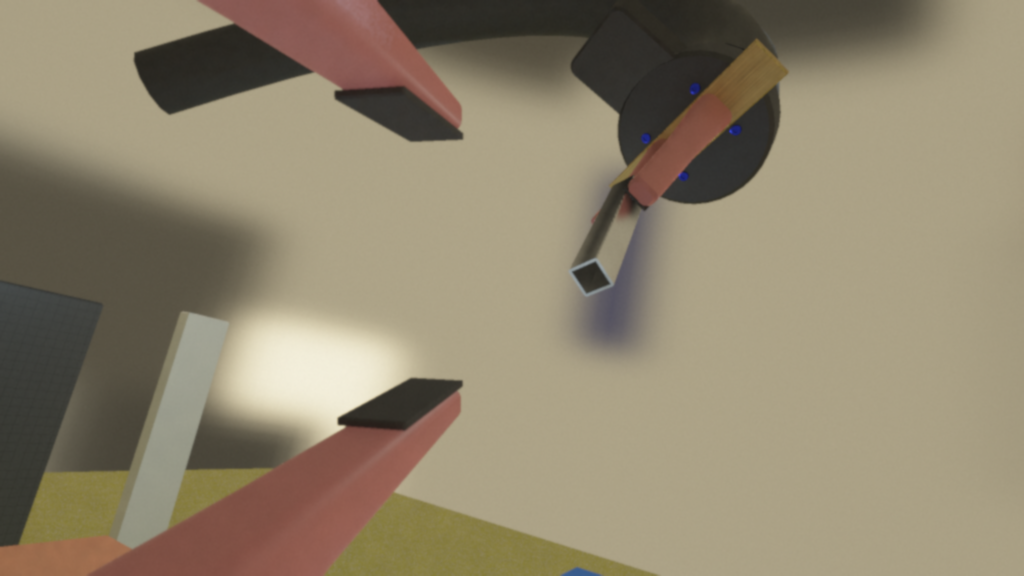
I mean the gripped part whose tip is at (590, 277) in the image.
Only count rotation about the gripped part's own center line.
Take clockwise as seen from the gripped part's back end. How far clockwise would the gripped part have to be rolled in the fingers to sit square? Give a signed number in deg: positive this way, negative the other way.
17.3

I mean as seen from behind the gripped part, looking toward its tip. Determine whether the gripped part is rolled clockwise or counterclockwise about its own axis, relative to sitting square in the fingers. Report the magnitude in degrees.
17.3° counterclockwise

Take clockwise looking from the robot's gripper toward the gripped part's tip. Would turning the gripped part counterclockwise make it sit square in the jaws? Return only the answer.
no

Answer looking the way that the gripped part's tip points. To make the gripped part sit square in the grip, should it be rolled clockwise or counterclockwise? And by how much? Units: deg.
17.3° clockwise
